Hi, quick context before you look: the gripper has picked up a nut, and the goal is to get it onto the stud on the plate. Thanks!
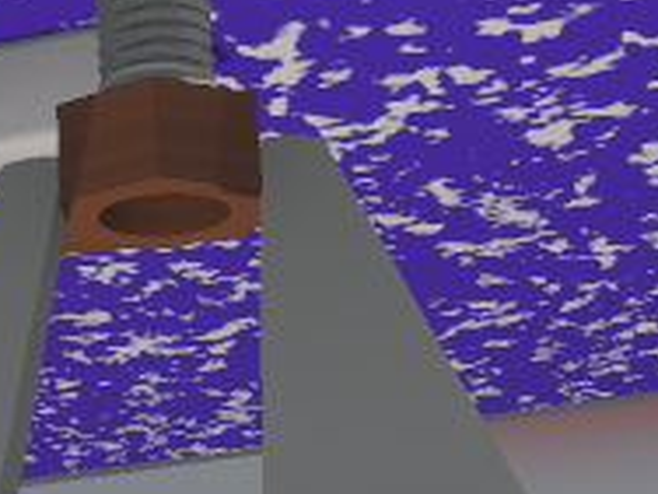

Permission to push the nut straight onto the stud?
Yes. It's lined up and straight, so push it straight on.
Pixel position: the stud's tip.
(158, 92)
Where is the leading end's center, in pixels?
(159, 118)
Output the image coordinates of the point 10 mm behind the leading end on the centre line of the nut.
(164, 213)
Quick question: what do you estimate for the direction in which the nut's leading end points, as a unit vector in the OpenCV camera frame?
[-0.07, -0.94, 0.34]
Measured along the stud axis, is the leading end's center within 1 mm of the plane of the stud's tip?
no
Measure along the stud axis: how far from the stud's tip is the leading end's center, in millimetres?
2.7 mm
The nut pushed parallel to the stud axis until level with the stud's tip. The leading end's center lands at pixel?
(158, 93)
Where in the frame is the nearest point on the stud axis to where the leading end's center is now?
(159, 117)
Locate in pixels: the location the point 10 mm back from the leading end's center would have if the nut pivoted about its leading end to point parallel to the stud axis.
(163, 213)
